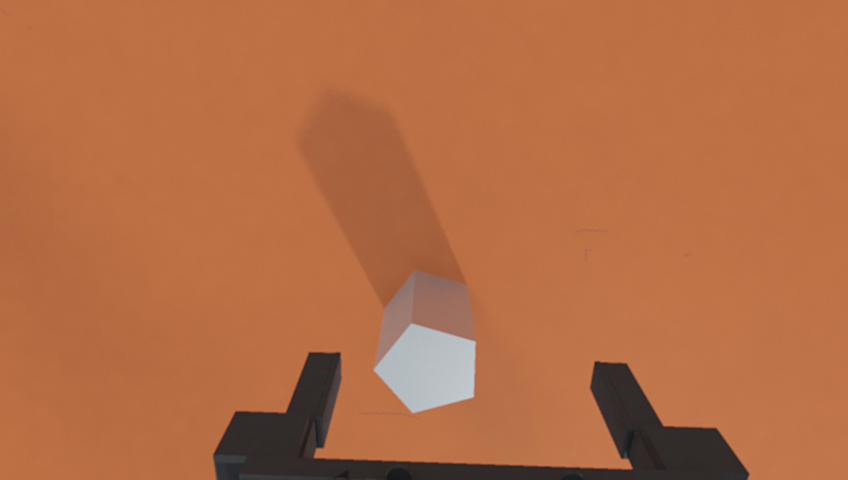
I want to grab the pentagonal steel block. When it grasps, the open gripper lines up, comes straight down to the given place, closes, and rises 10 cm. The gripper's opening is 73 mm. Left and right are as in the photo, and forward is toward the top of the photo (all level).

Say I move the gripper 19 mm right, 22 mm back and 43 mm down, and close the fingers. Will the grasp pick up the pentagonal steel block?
No.

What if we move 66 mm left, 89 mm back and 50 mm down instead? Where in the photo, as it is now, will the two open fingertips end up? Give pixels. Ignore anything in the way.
(220, 468) and (385, 474)

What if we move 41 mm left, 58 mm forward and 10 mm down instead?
(185, 162) and (455, 171)
